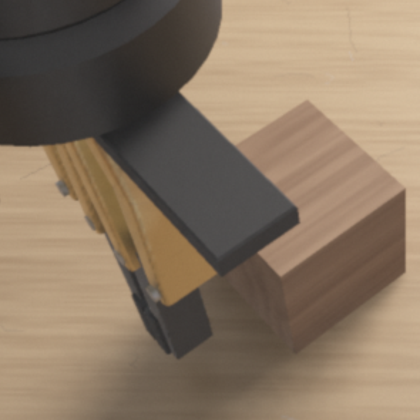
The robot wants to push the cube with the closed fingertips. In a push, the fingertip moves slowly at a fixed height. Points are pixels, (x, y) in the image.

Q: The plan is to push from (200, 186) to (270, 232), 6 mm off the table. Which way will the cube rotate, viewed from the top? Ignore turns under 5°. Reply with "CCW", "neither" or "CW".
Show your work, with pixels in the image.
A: In the image, it goes mostly right.
The center of mass is at (301, 227). Projected to the push's height, it's at (306, 257).
The push's line passes through the center of mass.
Pushing right, through the center of mass, slides it with almost no turn.
Answer: neither
